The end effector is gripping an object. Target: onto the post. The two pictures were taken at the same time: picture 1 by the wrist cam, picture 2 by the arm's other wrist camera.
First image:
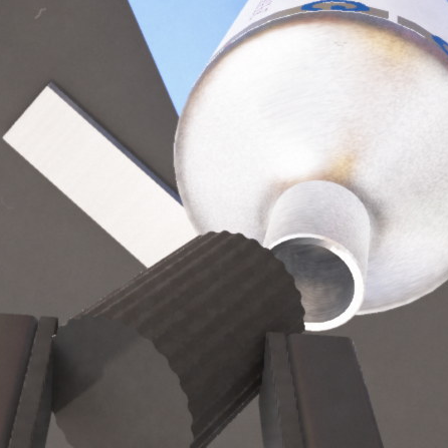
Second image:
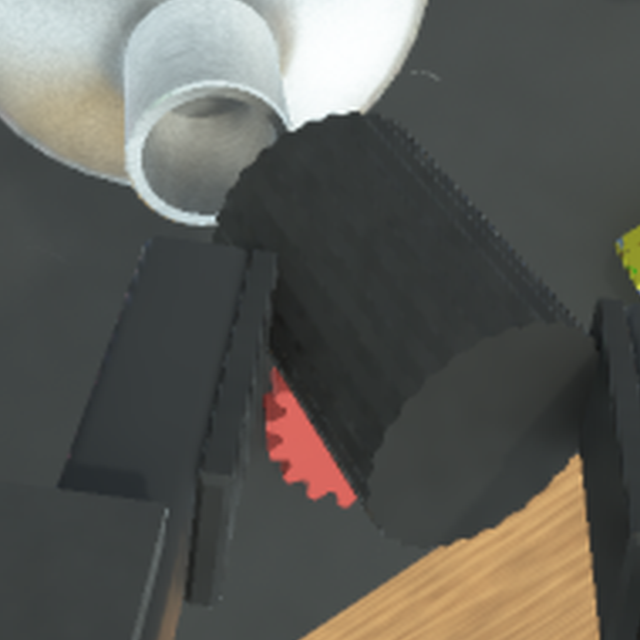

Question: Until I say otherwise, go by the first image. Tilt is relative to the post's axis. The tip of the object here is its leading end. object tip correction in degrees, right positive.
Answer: -20
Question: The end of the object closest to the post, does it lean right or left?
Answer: It leans right.
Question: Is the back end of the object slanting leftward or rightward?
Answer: It slants leftward.
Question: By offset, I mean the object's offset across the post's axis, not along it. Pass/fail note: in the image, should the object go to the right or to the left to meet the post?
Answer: To the right
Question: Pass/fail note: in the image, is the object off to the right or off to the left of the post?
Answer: Off to the left
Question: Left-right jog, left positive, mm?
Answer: -9.4 mm
